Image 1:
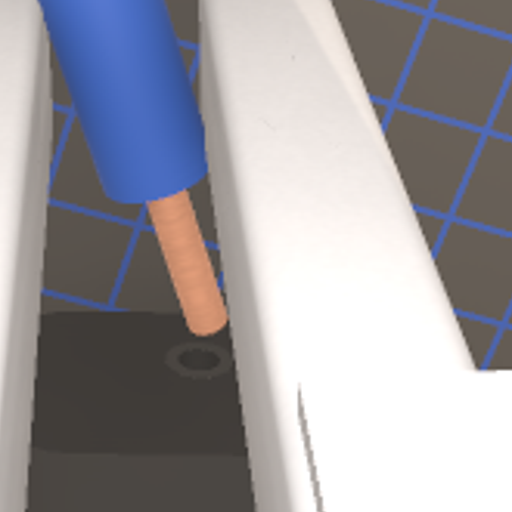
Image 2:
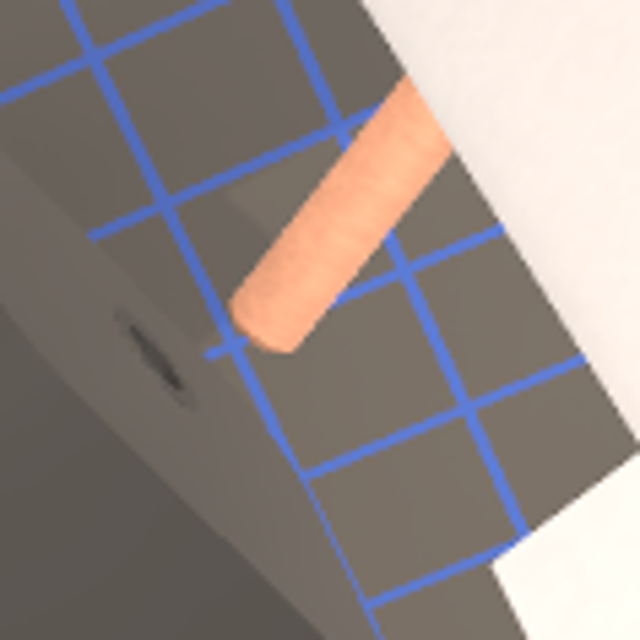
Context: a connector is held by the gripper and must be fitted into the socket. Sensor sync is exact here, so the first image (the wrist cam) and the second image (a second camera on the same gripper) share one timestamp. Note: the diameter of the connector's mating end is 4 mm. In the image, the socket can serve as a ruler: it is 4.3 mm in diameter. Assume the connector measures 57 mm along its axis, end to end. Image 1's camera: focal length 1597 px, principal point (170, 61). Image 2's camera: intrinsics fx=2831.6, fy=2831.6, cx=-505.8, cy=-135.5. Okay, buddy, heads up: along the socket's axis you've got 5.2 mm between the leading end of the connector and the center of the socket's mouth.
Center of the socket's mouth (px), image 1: (199, 359)
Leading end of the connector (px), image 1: (209, 327)
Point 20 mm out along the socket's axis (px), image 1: (209, 180)
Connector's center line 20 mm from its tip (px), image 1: (152, 153)
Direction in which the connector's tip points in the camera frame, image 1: [0.28, 0.88, 0.39]
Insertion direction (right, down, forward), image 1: [-0.04, 0.94, 0.35]
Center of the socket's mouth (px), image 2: (155, 358)
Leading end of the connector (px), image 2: (256, 333)
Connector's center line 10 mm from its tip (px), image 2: (371, 186)
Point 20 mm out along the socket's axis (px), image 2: (468, 126)
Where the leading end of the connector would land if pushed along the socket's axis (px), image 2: (174, 393)
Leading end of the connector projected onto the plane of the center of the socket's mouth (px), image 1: (207, 373)

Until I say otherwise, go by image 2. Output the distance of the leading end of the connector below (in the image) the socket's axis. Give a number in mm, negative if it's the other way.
2.0

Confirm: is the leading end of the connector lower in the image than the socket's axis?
Yes

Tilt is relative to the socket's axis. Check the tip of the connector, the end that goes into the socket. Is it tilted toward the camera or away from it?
Away from it

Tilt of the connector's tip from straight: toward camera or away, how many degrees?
Away, 13°

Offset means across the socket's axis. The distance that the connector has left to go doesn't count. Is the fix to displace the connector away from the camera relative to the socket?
Yes

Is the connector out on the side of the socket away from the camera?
No

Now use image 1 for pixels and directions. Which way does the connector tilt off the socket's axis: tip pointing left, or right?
Right

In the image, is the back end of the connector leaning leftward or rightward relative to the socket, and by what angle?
Leftward, 18°

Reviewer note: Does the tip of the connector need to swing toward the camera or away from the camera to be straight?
The tip needs to swing 5° toward the camera.

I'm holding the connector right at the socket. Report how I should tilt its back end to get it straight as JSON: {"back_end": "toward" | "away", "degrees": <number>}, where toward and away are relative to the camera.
{"back_end": "away", "degrees": 5}
